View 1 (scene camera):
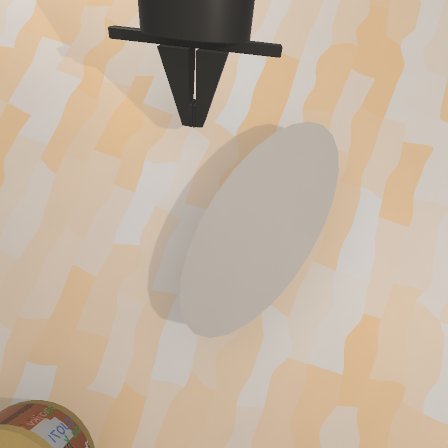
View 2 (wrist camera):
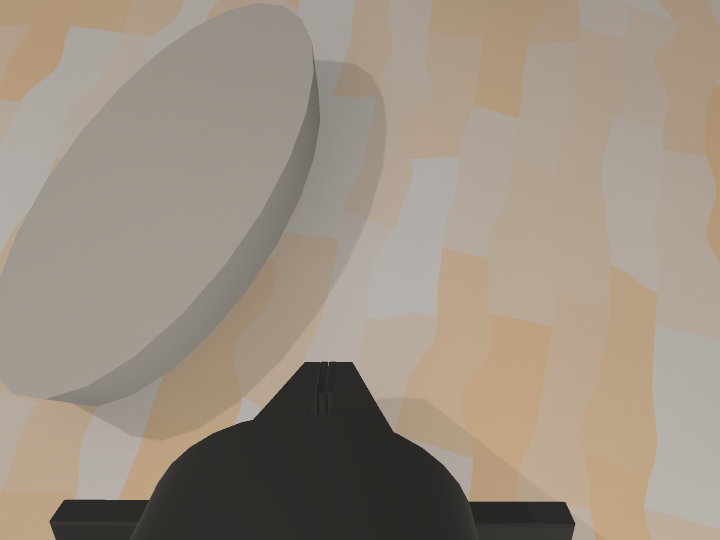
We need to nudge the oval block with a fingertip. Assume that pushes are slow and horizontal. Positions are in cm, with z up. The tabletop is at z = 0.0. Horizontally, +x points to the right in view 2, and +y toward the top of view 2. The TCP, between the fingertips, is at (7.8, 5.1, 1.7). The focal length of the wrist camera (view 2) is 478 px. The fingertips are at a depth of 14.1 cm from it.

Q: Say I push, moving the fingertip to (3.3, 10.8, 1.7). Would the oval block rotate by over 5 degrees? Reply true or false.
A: false

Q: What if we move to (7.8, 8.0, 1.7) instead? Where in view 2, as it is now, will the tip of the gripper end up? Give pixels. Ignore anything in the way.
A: (331, 288)
